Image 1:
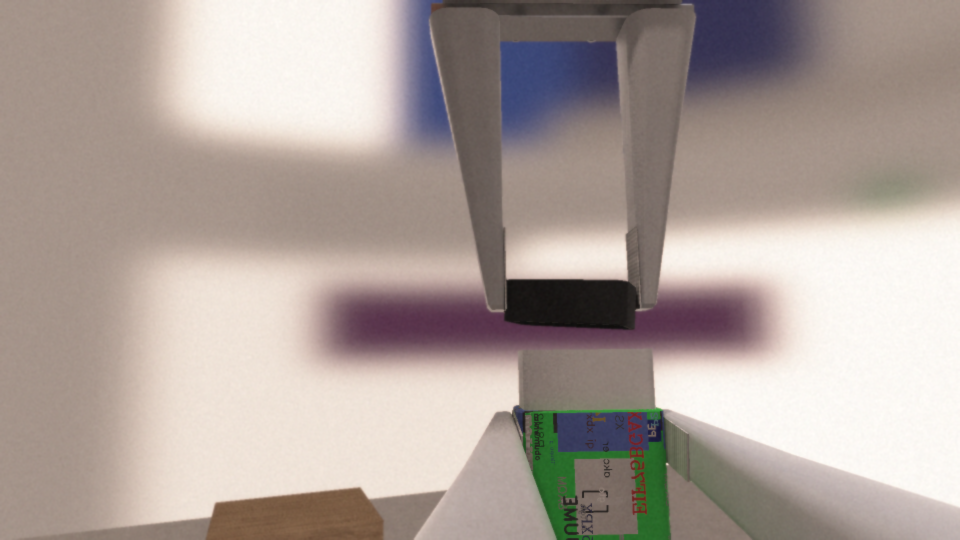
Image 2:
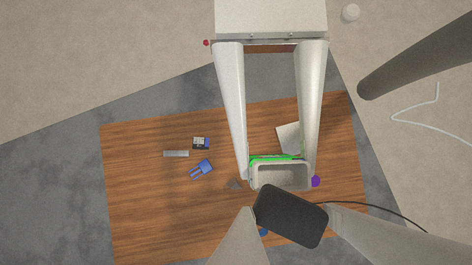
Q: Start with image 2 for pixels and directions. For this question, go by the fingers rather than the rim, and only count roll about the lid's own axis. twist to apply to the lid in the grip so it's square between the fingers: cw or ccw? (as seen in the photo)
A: ccw
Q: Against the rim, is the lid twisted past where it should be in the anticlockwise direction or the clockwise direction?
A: clockwise
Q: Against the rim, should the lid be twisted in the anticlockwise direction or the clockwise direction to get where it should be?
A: anticlockwise
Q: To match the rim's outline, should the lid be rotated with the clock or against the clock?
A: against
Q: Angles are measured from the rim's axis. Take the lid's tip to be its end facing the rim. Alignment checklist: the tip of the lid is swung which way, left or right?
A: right
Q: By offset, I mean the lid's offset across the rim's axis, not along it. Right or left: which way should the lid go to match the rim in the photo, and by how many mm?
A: Left, 0.7 mm
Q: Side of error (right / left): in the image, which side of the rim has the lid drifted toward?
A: Right
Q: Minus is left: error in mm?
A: 0.7 mm
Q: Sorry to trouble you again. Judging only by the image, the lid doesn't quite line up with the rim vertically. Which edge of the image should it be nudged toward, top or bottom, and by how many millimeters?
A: Top, 23.3 mm
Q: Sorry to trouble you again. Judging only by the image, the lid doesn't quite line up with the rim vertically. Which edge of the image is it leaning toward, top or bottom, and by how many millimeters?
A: Bottom, 23.3 mm
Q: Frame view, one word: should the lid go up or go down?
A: up
